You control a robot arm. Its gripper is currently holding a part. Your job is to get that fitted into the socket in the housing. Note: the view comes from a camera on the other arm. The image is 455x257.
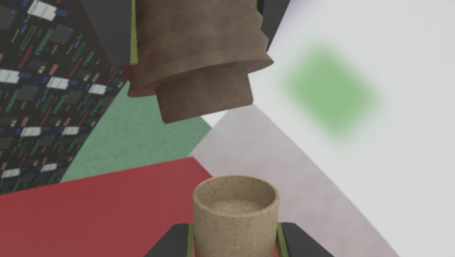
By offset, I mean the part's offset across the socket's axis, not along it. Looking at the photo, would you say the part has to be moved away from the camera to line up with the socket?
Yes

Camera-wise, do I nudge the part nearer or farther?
farther

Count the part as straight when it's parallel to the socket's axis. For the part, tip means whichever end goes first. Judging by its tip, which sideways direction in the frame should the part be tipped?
Left

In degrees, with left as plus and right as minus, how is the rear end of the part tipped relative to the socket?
+12°

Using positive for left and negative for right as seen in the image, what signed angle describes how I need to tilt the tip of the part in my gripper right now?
12°

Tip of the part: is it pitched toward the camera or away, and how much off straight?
Toward, 13°

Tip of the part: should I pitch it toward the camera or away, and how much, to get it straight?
Away, 13°

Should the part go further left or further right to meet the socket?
right

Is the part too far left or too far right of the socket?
left
